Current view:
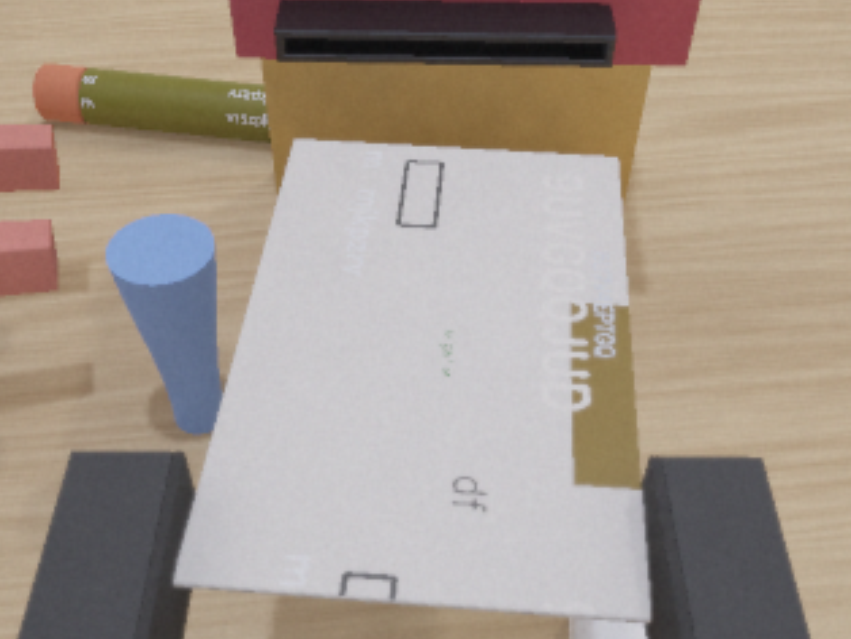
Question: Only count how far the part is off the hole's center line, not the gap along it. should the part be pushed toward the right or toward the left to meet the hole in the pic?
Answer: toward the left
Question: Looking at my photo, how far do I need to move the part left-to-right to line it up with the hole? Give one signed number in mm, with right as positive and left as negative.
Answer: -1.7 mm
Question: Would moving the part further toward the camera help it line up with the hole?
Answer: Yes
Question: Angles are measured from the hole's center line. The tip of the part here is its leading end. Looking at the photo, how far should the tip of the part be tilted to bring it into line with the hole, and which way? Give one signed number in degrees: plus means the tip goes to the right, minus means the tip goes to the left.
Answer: -4°
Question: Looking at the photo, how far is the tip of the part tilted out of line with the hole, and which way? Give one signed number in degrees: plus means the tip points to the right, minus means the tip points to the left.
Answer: 4°
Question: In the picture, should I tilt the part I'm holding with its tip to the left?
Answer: Yes
